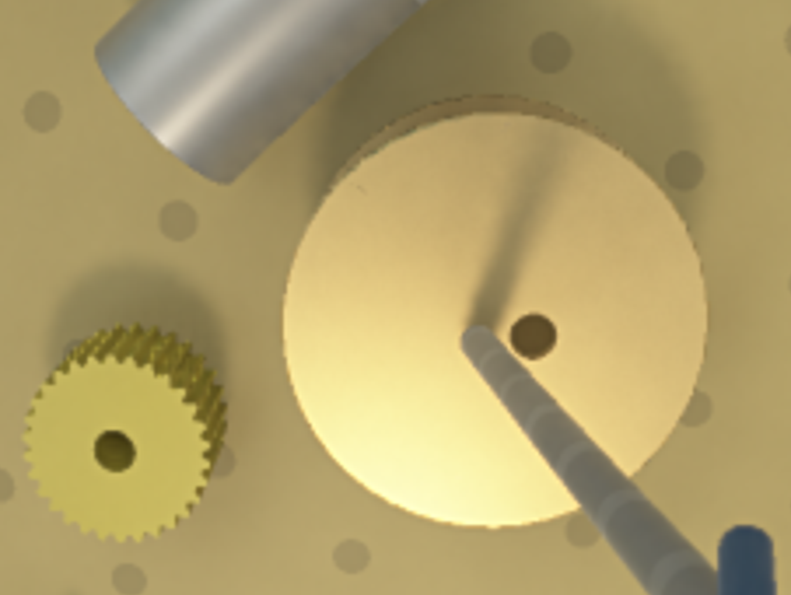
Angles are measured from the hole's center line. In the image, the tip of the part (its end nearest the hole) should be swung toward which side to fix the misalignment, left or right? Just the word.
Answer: right
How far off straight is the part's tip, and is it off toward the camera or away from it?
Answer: 3°, away from the camera
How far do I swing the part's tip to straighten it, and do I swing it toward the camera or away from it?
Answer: 3°, toward the camera
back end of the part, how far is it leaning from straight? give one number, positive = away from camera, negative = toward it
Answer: -3°
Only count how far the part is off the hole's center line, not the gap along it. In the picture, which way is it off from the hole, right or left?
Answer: left
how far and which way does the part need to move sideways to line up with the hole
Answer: 9 mm right
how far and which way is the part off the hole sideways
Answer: 9 mm left
